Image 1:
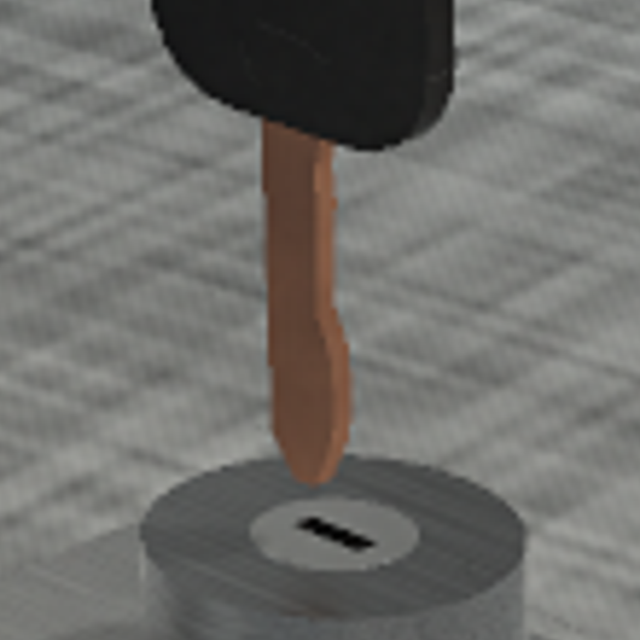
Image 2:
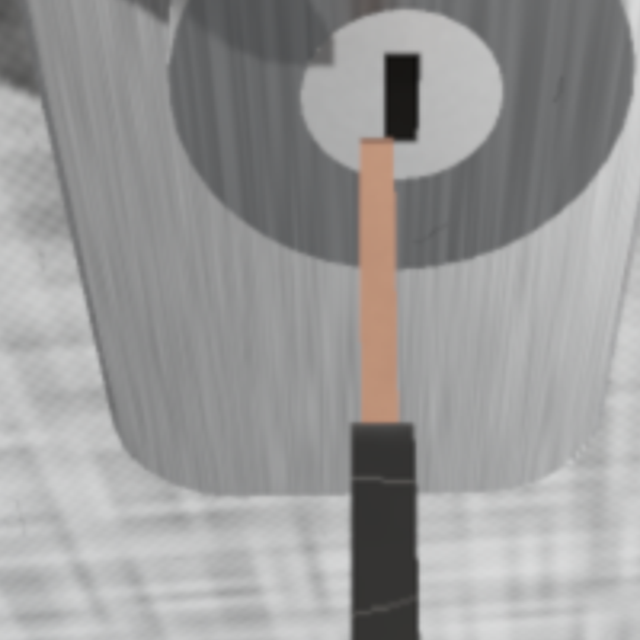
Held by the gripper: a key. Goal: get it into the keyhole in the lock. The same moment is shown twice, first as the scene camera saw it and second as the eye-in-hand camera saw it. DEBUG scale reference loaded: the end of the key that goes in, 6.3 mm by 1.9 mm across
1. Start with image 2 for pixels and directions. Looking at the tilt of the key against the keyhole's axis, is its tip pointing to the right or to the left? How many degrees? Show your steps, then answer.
Tip at [376, 151]
30 mm back along its center line: [380, 571]
If it were straight, that would be at [389, 578]
The difference has a component of 9.0 px to the left
At about 19.12 px/mm, that's 9.0 / 19.12 = 0.5 mm
Its back end leans asin(0.5 / 30) = 1° that way, so its tip points to the right
=> 1° right

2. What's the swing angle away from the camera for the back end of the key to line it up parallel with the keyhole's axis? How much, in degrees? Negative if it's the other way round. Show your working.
If it were straight, the key would be seen about 43° from end-on
It's seen about 42° from end-on
Its back end leans 43 - 42 = 1° nearer to the camera, so its tip points further from the camera
=> 1

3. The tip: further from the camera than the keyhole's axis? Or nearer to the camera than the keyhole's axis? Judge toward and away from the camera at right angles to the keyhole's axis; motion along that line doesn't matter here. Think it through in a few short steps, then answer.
Image 2: tip at [376, 151], keyhole at [401, 98]
Image 1: tip at [313, 478], keyhole at [334, 534]
Let g be the gap along the axis, d the offset away from image 2's camera, and s the offset to the right in image 2
s ≈ -1.7 mm
In image 2 it looks 2.7 mm out along the axis: 0.66 g + 0.75 d + 0.01 s = 2.7
In image 1 it looks 4.0 mm out along the axis: 0.9 g - 0.28 d + 0.33 s = 4.0
Solving: g = 4.9 mm, d = -0.7 mm
=> nearer

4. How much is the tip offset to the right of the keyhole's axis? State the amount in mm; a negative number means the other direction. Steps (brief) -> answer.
Tip at [376, 151], keyhole at [401, 98]
Gap along the axis ≈ 4.9 mm
Pushed straight in, it lands at [374, 91]
Its miss has a component of 27.2 px to the left
Scale that way ≈ 16.43 px/mm
Offset = 27.2 / 16.43 = 1.7 mm
=> -1.7
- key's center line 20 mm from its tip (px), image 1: [305, 221]
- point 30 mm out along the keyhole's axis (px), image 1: [335, 150]
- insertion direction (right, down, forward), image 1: [-0.08, 0.85, 0.53]
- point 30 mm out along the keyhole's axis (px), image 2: [418, 506]
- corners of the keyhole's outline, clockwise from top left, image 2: [384, 52], [420, 52], [417, 141], [383, 142]
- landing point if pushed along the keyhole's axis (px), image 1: [313, 539]

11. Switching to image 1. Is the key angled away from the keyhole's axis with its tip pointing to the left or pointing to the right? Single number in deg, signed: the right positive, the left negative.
2

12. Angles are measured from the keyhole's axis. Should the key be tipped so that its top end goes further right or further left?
right

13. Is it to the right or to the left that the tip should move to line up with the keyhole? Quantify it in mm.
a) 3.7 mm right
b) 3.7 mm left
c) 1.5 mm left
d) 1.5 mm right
d

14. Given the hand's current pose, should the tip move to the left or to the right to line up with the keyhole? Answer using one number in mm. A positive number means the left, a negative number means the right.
-1.5
